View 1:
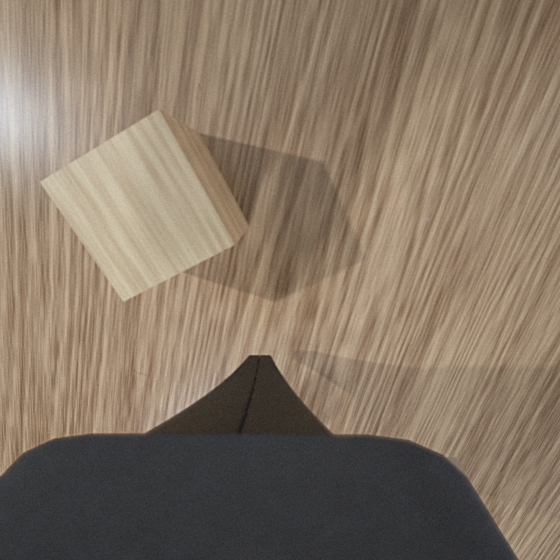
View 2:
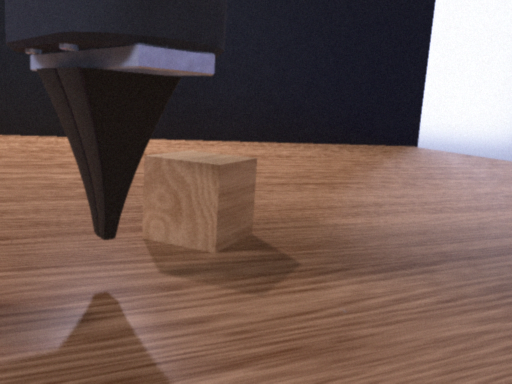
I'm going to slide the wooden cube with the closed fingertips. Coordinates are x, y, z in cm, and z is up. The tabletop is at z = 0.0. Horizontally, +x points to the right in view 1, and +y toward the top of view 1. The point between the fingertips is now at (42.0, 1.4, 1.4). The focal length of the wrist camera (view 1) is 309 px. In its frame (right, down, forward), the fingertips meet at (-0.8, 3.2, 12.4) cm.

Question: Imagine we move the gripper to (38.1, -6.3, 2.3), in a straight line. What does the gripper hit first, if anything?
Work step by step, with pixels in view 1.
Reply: Path of the gripper's tip: (260, 358) to (173, 519)
Height above the table: 1.4 cm to 2.3 cm
Nothing is in the way.
Answer: Nothing

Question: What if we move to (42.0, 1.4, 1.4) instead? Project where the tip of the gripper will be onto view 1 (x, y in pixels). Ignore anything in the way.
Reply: (259, 358)

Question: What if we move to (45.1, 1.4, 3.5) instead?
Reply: (345, 391)

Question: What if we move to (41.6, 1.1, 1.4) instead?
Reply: (250, 366)
